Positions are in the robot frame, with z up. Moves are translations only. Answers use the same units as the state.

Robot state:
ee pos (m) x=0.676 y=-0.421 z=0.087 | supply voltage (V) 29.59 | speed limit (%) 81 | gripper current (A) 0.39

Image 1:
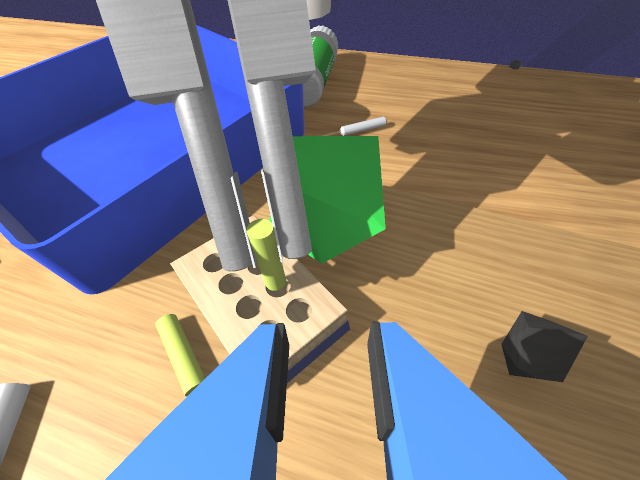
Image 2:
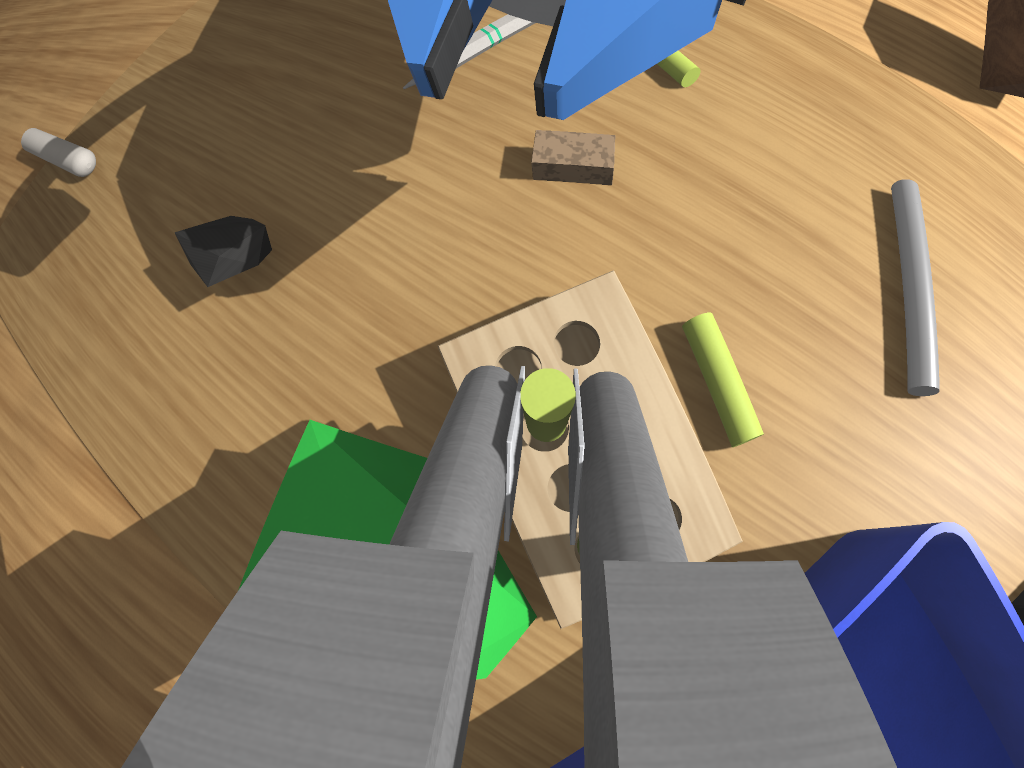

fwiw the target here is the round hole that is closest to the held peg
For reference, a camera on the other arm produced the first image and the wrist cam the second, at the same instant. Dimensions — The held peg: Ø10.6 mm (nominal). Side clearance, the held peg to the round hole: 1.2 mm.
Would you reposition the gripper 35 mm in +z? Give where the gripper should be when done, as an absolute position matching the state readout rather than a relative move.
x=0.676 y=-0.421 z=0.122
